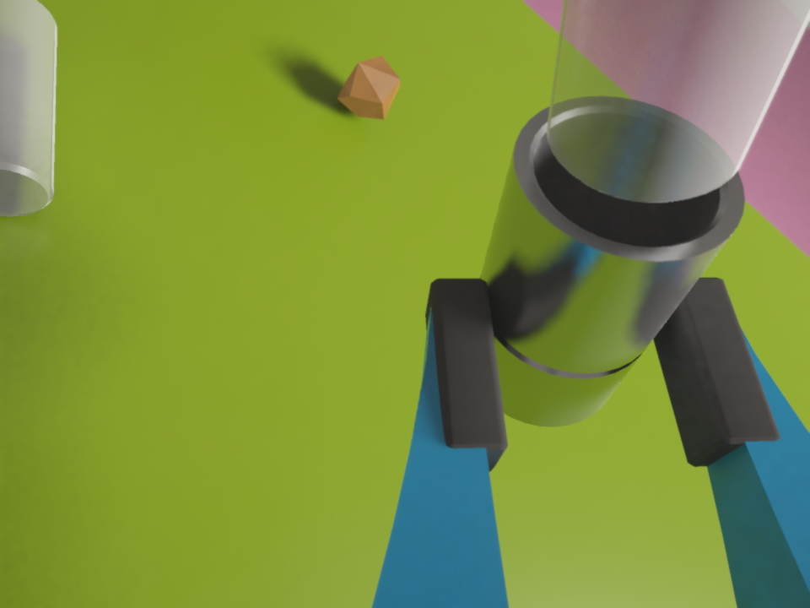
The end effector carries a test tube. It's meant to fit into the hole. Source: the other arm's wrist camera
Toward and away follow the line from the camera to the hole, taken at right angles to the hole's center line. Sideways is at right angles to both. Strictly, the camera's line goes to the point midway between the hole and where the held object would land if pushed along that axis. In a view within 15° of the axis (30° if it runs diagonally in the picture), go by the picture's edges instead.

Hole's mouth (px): (627, 170)
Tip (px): (640, 142)
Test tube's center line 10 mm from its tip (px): (669, 41)
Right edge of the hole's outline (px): (720, 206)
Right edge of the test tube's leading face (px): (729, 165)
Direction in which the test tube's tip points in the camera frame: [0.08, 0.58, 0.81]
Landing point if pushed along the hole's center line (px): (628, 168)
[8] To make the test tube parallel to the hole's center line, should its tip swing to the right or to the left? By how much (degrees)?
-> Left, 7°
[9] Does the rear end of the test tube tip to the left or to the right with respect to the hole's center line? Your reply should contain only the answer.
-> Left
